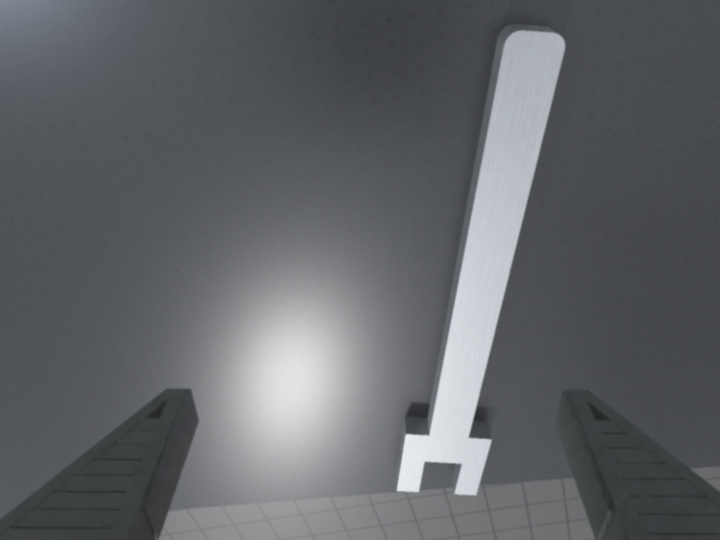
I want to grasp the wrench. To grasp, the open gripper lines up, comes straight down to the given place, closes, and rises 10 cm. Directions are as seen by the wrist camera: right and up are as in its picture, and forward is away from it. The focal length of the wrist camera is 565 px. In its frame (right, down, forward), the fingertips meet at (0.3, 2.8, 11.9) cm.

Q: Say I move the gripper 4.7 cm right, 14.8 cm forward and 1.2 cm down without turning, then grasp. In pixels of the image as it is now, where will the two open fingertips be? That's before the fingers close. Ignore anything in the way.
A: (384, 355) and (547, 356)

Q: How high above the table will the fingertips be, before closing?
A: 0.6 cm

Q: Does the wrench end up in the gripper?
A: Yes.

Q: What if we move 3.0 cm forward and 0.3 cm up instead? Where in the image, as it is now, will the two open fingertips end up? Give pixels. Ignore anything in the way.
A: (228, 365) and (517, 365)

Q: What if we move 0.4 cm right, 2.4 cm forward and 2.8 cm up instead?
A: (237, 270) and (538, 269)
